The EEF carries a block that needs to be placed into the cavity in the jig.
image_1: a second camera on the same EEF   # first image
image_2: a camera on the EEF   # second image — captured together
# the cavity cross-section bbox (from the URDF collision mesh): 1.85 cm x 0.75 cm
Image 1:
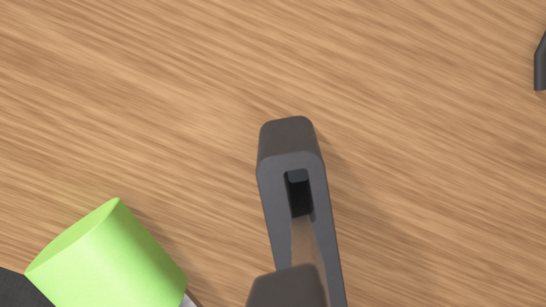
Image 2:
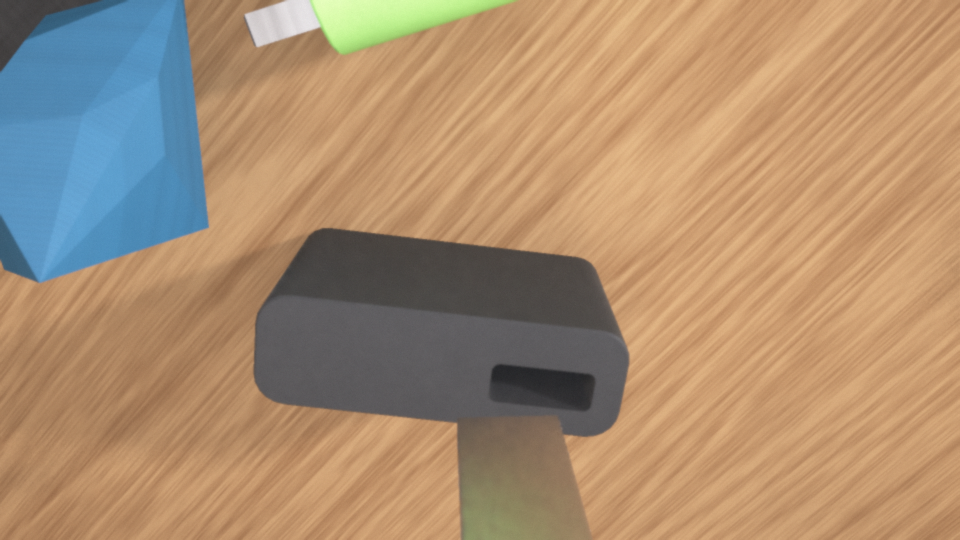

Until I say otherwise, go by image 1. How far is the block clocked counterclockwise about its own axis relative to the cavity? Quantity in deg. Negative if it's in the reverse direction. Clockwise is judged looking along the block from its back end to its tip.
7
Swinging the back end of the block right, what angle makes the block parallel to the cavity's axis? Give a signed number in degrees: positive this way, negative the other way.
1
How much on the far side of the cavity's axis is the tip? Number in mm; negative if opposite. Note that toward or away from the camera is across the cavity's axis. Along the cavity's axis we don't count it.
6.6
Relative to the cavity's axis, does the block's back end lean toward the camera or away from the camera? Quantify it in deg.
Toward, 2°
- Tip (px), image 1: (307, 241)
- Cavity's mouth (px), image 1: (299, 197)
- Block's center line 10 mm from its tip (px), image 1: (309, 259)
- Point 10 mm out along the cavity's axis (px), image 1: (301, 211)
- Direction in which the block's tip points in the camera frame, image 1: [0.03, -0.29, 0.96]
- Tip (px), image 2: (507, 429)
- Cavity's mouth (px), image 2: (541, 388)
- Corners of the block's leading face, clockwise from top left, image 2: (456, 416), (558, 414), (557, 442), (457, 445)
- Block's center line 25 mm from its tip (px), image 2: (522, 524)
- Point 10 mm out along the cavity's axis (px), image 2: (546, 415)
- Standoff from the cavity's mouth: 15.6 mm
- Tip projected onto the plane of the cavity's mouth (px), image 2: (504, 385)
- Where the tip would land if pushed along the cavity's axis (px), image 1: (304, 216)
